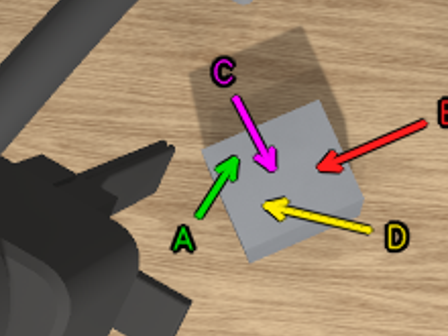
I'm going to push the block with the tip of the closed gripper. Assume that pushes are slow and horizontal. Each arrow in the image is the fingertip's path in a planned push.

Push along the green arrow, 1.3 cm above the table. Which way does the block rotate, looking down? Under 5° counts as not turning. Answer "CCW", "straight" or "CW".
CW
